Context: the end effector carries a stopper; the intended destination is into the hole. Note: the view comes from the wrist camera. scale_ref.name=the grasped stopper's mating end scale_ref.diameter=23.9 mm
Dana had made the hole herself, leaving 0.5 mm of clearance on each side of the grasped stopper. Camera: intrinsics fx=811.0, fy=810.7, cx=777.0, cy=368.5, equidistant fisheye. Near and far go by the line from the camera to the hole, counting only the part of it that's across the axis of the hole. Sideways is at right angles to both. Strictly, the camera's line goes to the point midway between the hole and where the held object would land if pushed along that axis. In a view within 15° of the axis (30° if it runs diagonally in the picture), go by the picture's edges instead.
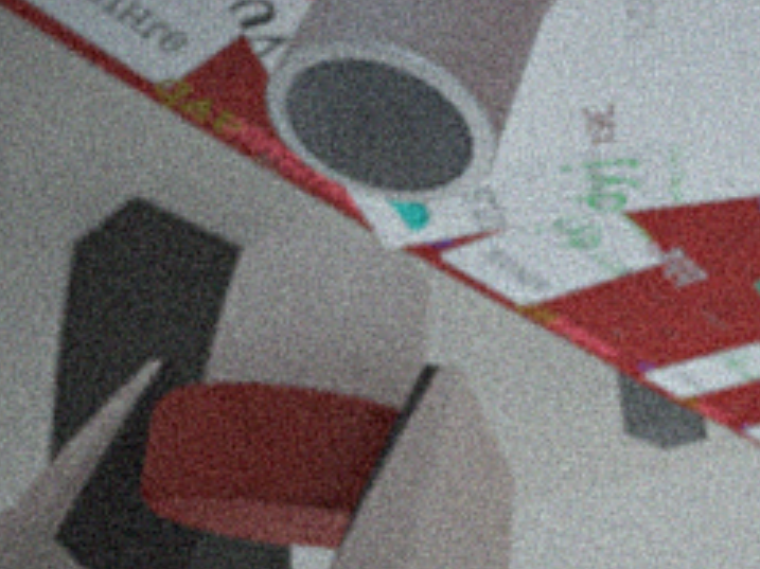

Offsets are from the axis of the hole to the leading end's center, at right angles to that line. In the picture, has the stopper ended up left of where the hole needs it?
No

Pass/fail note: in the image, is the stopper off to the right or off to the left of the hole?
Off to the right

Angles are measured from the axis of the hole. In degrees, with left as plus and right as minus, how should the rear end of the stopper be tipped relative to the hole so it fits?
+8°
